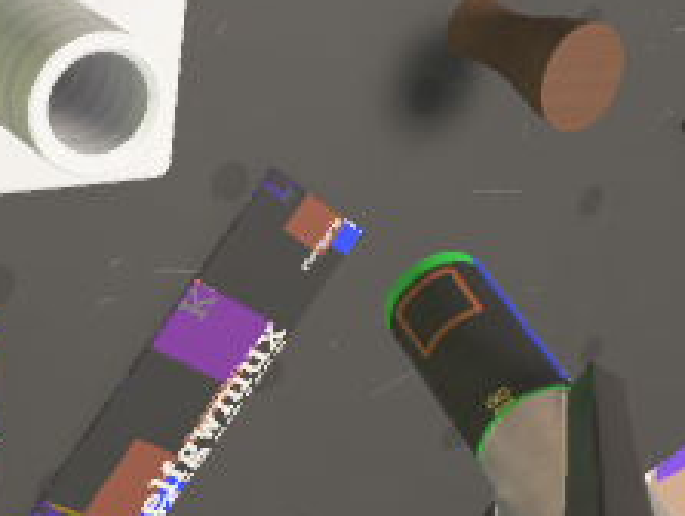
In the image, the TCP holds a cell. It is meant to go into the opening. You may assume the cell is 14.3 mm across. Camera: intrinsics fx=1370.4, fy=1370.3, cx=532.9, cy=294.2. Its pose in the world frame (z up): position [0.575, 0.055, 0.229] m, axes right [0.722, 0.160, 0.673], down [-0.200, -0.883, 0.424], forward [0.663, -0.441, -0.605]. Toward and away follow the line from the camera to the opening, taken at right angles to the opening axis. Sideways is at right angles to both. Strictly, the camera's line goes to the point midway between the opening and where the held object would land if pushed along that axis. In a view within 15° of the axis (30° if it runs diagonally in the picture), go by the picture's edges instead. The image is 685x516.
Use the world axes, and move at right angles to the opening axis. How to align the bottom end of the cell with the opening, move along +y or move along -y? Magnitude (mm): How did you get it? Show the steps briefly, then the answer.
Move down in the image ≈ 4.2 mm, along [-0.61, -0.79, 0.00]
Move farther from the camera ≈ -24.1 mm, along [0.79, -0.61, 0.00]
y: 4.2 × -0.79 + -24.1 × -0.61 = 11.4 mm
So: 11.4 mm +y

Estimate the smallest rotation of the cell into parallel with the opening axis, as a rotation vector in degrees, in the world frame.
[-10, 11, 0]

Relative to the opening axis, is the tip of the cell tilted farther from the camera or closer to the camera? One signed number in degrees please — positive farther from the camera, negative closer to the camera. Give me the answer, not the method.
3

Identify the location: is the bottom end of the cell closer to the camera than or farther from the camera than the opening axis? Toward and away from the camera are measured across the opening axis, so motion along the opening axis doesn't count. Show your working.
Tip at [433, 295], opening at [103, 107]
Gap along the axis ≈ 46.5 mm
Pushed straight in, it lands at [236, 162]
Its miss has a component of 141.0 px farther from the camera
Scale that way ≈ 5.85 px/mm
Offset = 141.0 / 5.85 = 24.1 mm
So: farther

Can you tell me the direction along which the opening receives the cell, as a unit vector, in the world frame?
[0.00, 0.00, -1.00]

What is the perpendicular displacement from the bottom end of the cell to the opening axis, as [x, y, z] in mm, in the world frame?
[-21.7, 11.3, 0.0]

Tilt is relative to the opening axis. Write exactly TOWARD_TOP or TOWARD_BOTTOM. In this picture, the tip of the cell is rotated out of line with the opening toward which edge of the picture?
TOWARD_TOP

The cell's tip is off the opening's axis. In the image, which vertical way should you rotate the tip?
Down

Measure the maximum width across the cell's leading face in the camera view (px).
111

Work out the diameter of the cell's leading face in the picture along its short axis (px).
74

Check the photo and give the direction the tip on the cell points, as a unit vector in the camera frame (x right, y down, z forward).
[-0.48, -0.60, 0.64]

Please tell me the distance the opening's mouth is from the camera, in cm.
19.5 cm
